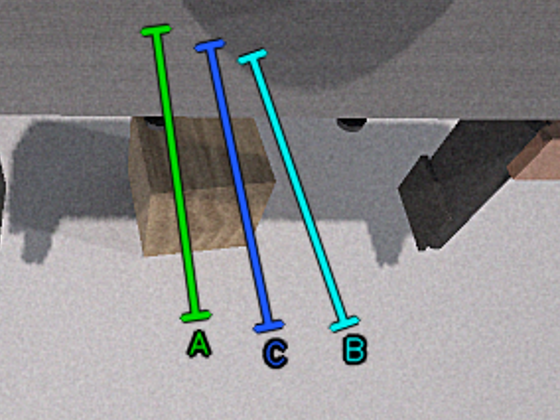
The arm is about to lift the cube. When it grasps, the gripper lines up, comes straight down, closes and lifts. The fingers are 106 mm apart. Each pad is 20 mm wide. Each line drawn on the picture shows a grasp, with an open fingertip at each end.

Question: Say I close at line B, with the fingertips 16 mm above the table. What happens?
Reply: The fingers miss it, and close on air.
